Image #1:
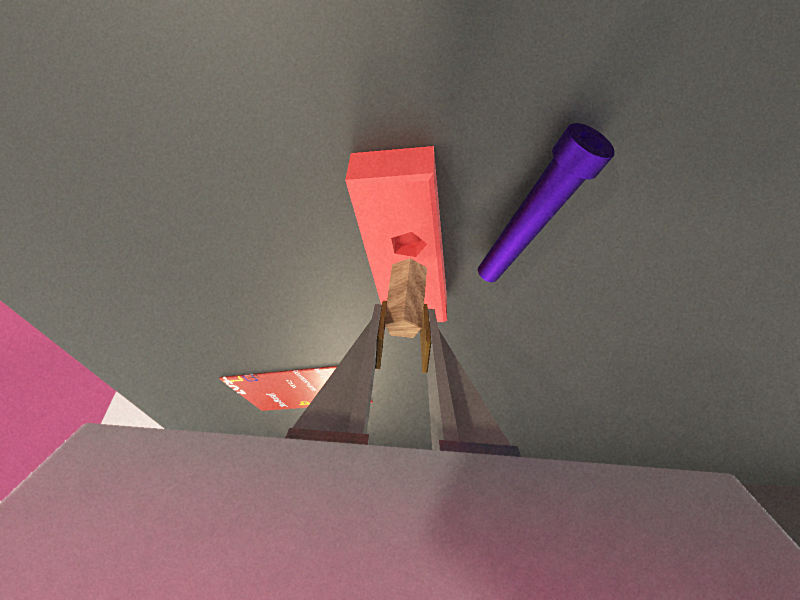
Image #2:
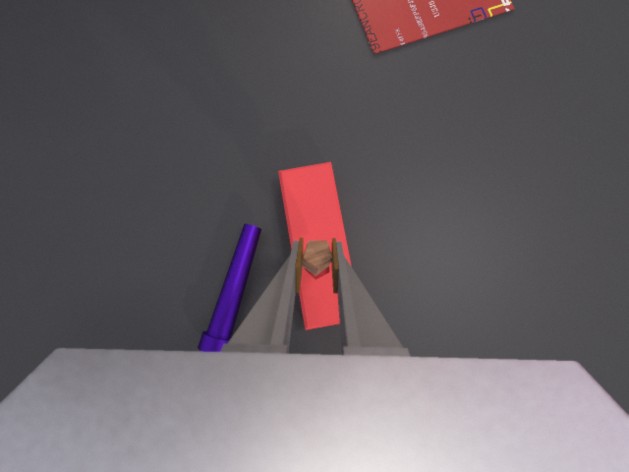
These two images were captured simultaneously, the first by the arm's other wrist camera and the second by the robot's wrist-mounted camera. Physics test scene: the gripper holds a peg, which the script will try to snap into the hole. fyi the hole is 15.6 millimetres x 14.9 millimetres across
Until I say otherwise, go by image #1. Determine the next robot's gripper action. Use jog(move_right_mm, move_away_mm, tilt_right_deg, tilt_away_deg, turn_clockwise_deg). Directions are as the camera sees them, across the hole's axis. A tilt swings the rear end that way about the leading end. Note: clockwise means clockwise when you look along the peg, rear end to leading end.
jog(-1.1, -1.1, 2, -4, 8)
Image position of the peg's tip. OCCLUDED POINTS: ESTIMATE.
(409, 268)
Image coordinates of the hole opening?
(408, 245)
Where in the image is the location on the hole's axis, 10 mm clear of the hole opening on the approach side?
(407, 262)
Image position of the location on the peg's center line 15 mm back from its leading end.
(406, 299)
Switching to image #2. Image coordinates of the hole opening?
(317, 265)
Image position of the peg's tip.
(315, 262)
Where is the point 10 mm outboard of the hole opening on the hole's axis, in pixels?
(317, 264)
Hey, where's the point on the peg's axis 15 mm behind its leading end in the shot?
(316, 257)
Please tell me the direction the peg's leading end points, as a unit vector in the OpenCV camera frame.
[-0.03, 0.22, 0.98]
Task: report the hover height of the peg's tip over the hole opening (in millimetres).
12.2
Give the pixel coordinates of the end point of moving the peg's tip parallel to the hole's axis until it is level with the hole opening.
(315, 263)
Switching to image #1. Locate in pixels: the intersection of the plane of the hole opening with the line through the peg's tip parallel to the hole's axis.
(410, 247)
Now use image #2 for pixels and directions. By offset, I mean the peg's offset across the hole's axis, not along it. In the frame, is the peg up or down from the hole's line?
It's up from the line in the frame.
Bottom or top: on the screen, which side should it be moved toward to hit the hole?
bottom
